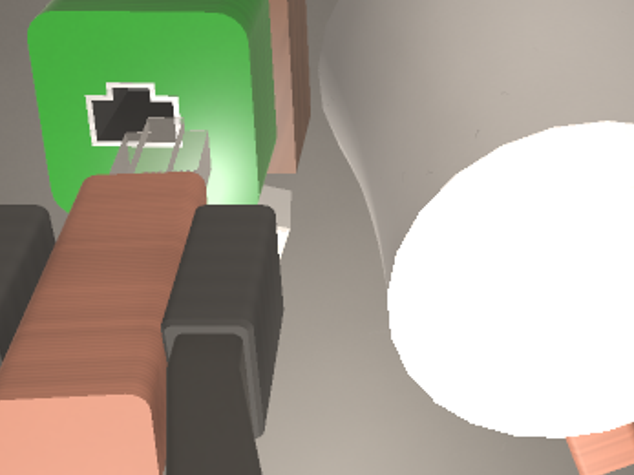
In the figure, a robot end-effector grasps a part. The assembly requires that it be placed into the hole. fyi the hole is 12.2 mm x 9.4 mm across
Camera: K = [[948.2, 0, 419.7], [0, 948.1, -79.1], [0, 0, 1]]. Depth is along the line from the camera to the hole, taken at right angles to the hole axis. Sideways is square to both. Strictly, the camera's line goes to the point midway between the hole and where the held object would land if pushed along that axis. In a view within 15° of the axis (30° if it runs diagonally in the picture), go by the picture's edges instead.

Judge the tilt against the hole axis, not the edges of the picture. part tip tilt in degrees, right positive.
-4

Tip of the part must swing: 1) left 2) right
2

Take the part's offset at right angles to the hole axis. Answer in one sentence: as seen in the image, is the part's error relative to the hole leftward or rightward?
Its error is rightward.

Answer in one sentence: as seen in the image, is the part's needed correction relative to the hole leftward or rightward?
Its needed correction is leftward.

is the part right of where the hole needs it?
yes

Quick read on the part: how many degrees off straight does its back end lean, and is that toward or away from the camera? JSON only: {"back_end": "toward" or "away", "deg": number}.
{"back_end": "toward", "deg": 2}
